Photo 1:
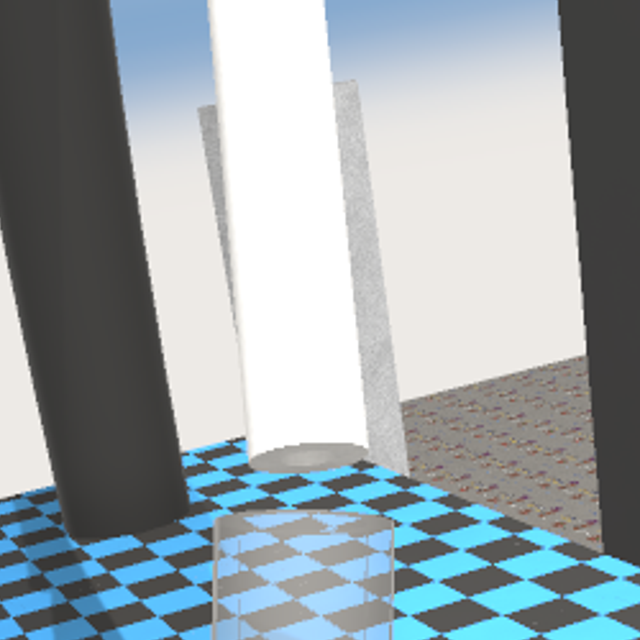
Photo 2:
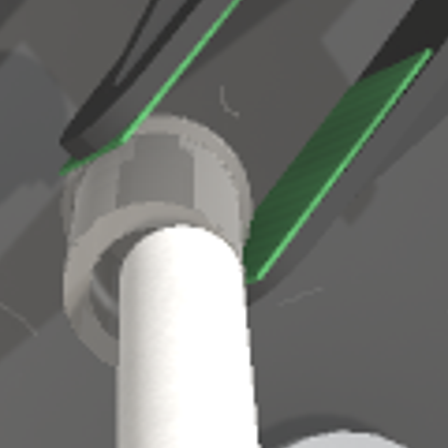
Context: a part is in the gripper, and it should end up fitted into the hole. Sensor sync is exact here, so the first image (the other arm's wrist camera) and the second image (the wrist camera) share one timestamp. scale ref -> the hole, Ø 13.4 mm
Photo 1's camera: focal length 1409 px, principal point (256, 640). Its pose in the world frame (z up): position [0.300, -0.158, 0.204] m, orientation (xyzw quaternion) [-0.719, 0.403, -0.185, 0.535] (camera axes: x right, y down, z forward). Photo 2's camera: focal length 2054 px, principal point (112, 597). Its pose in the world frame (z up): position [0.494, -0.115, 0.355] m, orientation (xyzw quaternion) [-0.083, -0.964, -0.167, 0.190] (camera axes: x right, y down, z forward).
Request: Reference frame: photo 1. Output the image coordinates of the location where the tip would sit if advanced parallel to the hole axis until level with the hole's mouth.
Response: (307, 517)
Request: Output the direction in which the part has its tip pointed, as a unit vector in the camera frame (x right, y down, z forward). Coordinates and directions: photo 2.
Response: [0.01, -0.58, 0.82]
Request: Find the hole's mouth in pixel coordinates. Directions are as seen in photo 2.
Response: (153, 290)
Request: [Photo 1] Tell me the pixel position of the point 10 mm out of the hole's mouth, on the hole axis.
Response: (306, 428)
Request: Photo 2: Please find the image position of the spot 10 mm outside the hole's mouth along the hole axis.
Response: (152, 324)
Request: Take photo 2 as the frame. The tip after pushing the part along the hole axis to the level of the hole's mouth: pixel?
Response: (181, 263)
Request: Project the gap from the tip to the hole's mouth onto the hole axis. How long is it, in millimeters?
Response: 6.1 mm
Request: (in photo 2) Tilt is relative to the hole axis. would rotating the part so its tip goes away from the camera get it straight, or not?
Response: yes
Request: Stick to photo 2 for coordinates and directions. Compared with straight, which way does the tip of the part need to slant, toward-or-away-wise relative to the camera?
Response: Away from the camera
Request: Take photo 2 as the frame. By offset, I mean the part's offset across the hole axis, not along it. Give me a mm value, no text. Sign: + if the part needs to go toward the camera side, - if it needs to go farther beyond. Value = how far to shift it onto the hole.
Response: -3.0
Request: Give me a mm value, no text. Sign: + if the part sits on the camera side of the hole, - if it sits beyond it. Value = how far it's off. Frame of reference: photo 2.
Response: 3.0
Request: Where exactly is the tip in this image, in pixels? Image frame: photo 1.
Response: (308, 458)
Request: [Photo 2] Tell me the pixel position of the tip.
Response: (180, 283)
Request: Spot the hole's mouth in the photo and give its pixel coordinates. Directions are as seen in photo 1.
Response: (304, 522)
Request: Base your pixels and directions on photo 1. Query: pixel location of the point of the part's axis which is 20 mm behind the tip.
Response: (291, 271)
